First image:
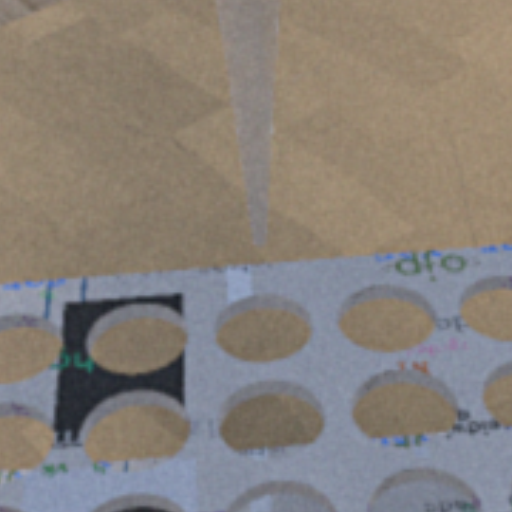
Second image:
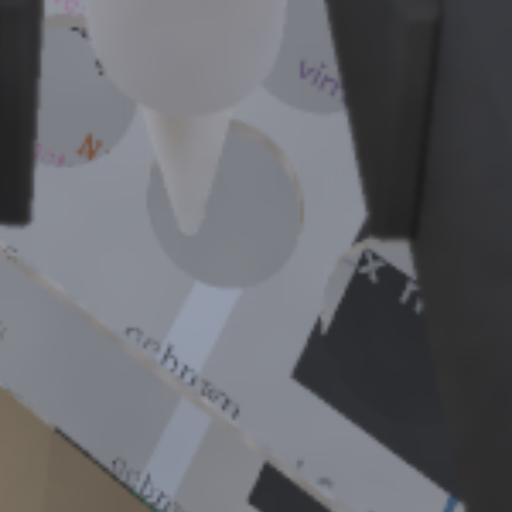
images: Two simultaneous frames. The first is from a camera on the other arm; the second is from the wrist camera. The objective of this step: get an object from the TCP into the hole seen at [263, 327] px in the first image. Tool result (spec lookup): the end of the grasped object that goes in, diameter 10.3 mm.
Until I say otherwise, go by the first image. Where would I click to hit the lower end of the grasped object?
(259, 242)

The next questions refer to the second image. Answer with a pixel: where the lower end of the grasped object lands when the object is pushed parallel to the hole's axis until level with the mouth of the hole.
(182, 265)

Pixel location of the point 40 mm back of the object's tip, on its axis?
(185, 64)

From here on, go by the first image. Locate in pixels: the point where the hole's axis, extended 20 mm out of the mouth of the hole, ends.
(255, 231)

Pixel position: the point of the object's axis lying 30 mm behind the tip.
(251, 68)

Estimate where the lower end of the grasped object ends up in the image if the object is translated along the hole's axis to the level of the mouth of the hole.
(264, 296)

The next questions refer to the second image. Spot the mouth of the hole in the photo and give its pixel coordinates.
(225, 200)

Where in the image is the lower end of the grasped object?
(189, 223)

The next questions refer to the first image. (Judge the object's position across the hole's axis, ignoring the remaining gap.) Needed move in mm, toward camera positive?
8 mm

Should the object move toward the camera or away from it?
toward

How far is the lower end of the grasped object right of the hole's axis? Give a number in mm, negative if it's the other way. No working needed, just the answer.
1

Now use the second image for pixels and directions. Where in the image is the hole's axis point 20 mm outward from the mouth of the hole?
(241, 121)

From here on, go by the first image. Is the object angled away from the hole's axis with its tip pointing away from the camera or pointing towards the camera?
Towards

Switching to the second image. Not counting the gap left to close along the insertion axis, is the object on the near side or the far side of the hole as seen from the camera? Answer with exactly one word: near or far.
near

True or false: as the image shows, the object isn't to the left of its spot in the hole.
False
